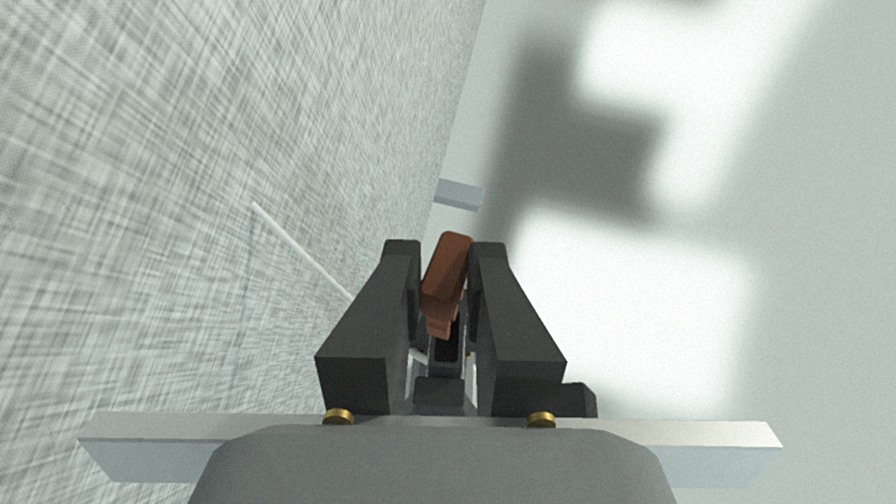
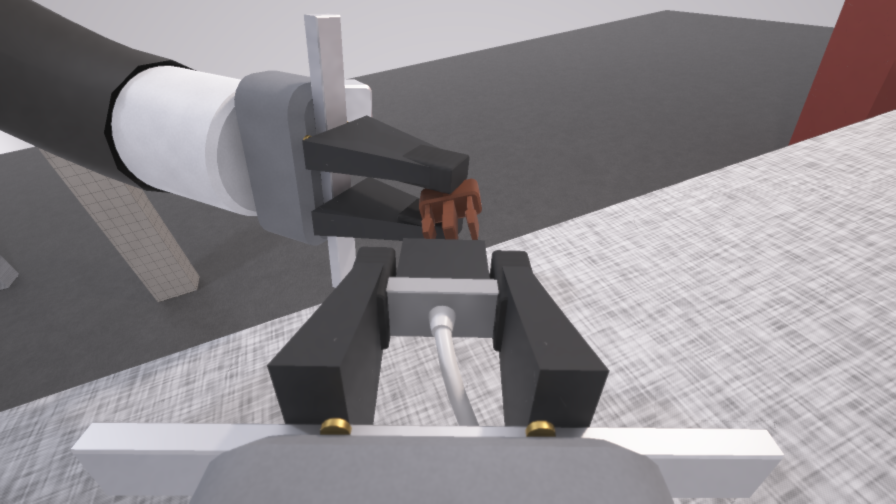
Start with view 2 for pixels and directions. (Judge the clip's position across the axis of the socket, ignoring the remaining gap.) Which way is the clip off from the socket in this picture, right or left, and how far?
Right, 2 mm
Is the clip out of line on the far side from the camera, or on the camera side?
On the far side from the camera, 1 mm.
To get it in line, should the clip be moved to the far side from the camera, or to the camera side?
To the camera side, 1 mm.
